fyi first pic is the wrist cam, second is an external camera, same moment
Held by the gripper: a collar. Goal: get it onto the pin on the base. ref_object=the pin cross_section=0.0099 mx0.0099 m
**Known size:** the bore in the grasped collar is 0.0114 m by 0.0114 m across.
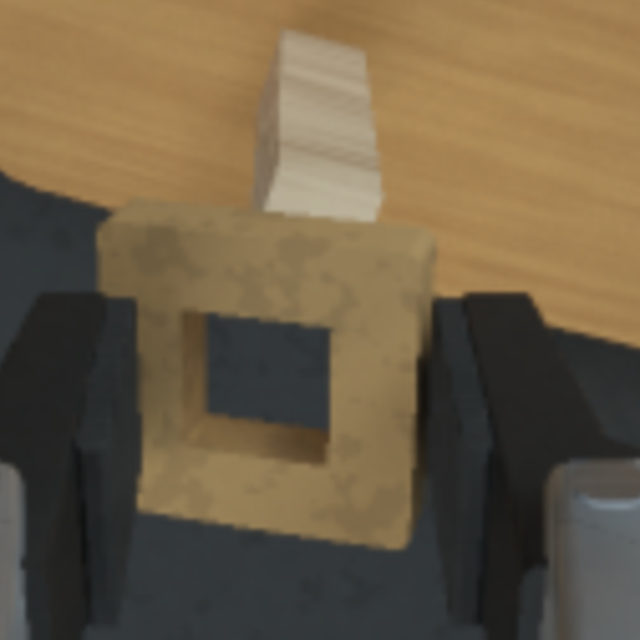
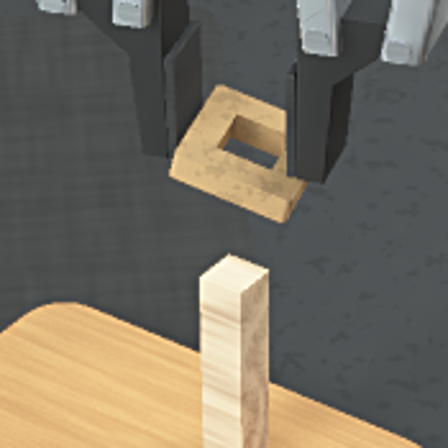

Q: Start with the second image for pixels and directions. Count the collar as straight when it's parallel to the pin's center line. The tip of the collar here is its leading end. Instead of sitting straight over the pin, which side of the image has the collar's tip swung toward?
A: Left
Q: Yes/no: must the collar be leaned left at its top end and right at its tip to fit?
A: yes
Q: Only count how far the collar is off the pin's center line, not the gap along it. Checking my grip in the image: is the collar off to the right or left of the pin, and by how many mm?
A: Right, 2.7 mm
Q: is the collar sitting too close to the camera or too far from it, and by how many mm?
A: too close to the camera, 2.1 mm
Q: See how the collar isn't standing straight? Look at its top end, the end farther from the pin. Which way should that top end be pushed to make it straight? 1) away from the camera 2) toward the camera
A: 1
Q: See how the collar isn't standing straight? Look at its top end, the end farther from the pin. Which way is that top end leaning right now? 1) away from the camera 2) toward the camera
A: 2
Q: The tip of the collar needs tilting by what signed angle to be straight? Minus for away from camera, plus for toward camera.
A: +9°
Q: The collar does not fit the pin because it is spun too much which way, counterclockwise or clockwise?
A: counterclockwise
